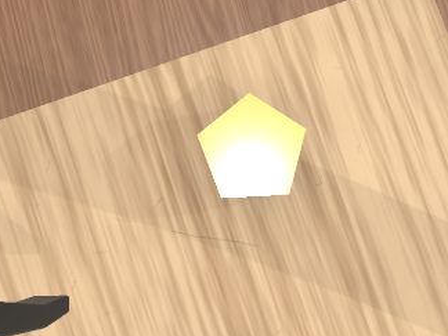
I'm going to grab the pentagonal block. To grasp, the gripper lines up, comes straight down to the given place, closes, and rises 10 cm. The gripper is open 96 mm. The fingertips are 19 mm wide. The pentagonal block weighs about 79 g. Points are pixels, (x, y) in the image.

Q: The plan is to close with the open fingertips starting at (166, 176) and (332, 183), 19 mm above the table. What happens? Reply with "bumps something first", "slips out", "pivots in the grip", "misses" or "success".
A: success
